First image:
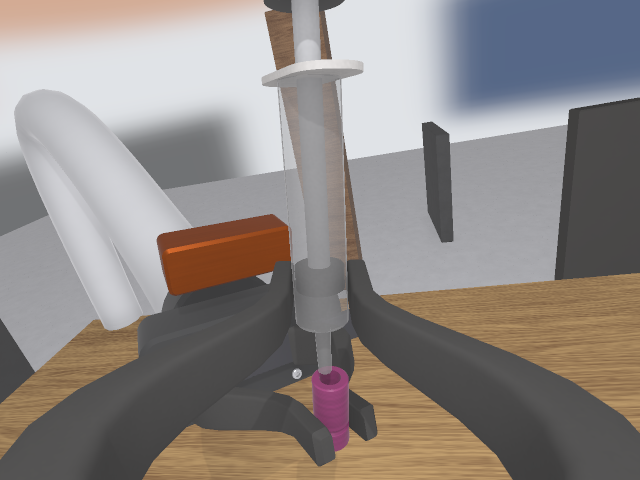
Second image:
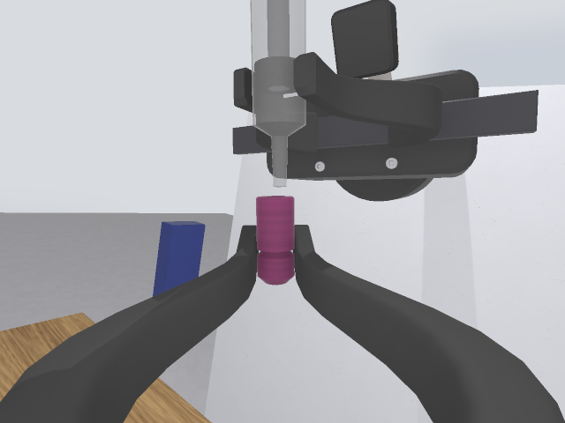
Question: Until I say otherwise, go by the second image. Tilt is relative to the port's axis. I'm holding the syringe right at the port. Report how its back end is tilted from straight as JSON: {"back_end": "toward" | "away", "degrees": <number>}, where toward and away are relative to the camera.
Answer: {"back_end": "toward", "degrees": 2}
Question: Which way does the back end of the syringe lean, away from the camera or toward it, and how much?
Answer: Toward the camera, 2 degrees.
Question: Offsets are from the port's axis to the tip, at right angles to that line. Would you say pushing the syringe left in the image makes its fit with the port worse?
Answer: No
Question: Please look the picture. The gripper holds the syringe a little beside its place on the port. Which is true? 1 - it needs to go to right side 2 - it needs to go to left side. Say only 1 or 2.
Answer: 2
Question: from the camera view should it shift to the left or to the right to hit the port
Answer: to the left
